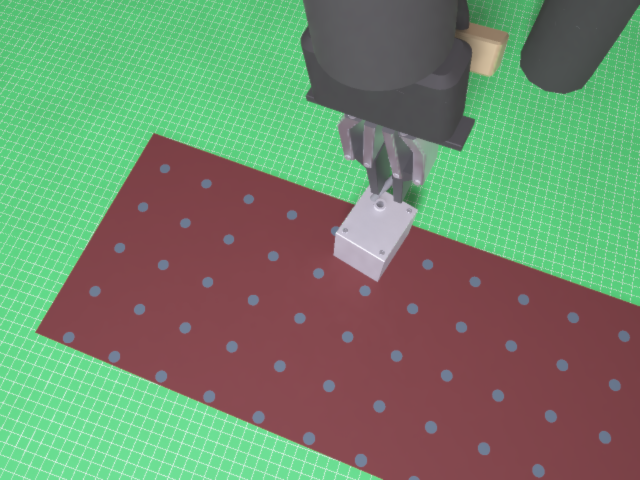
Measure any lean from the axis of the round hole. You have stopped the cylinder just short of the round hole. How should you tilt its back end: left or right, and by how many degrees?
Left, 16.1°
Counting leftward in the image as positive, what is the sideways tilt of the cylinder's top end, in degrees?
-16.1°
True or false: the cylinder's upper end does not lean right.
false
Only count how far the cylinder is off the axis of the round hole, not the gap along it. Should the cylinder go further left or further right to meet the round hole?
right
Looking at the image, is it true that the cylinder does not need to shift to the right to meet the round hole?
No
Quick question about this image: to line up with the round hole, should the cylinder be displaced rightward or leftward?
It should be displaced rightward.
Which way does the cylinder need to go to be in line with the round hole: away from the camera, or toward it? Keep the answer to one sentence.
It needs to go toward the camera.
